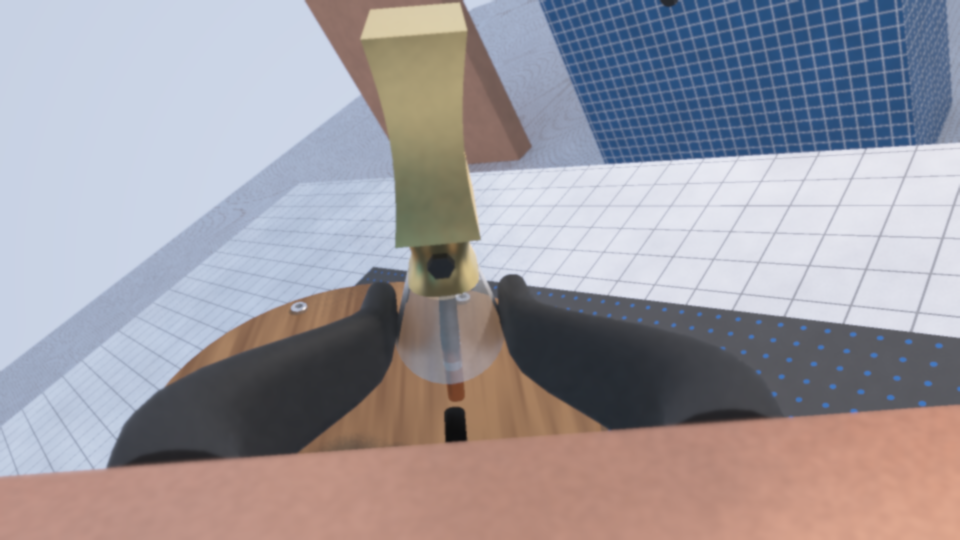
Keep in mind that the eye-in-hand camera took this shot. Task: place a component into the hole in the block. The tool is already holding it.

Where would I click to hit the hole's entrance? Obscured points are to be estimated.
(455, 431)
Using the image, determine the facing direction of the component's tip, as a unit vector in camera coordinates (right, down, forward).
[0.06, 0.82, 0.57]
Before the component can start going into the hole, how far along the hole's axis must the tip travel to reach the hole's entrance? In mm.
20.5 mm
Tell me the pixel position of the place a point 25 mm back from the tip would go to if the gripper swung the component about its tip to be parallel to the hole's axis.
(450, 281)
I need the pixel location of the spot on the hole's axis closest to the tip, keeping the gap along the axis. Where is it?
(451, 366)
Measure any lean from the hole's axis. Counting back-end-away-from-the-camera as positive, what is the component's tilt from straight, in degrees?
-3 degrees
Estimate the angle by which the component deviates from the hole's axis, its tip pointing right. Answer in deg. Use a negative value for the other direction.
2
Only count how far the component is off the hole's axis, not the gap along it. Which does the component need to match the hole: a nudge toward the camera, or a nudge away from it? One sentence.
It needs a nudge away from the camera.
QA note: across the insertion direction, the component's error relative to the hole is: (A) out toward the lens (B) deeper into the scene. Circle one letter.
A
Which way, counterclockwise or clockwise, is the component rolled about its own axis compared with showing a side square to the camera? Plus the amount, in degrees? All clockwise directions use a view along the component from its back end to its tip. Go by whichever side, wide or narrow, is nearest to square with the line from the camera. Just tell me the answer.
2 degrees clockwise
